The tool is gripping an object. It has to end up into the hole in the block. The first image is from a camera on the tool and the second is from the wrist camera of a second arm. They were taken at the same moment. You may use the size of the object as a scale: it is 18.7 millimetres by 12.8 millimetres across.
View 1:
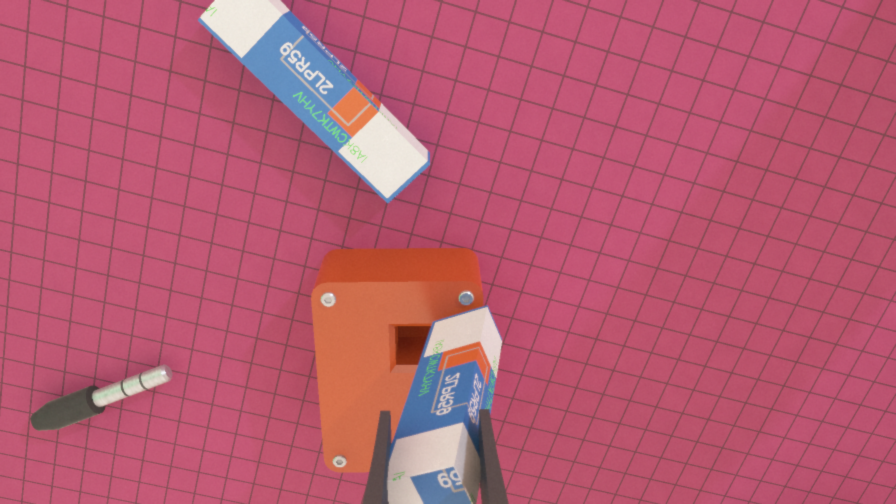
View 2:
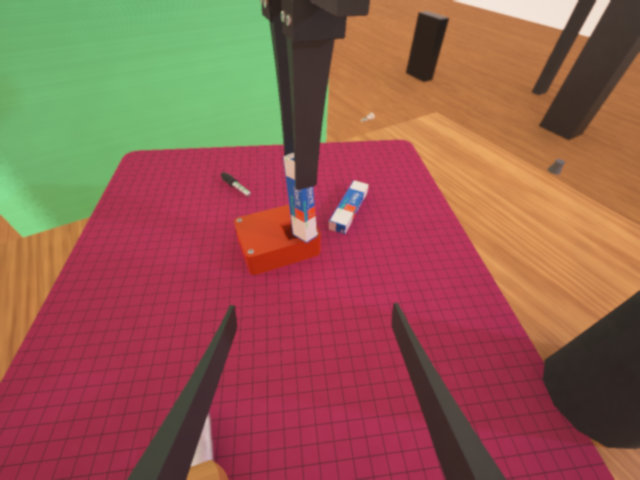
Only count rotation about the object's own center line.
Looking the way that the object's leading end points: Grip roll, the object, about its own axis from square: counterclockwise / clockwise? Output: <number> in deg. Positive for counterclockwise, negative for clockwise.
22

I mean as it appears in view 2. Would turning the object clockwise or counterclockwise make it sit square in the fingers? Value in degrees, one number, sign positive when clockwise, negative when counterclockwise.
22

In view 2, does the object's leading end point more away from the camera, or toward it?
away
